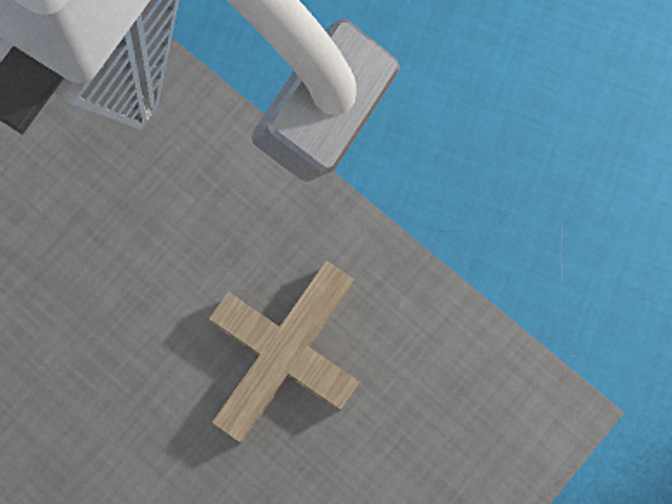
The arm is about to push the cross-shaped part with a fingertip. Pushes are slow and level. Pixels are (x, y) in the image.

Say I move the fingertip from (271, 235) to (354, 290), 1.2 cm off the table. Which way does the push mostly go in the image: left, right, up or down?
right

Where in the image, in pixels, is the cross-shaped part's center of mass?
(284, 352)

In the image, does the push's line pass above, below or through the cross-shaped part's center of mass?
Above it

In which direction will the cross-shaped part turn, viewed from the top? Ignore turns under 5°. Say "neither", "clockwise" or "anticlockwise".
clockwise
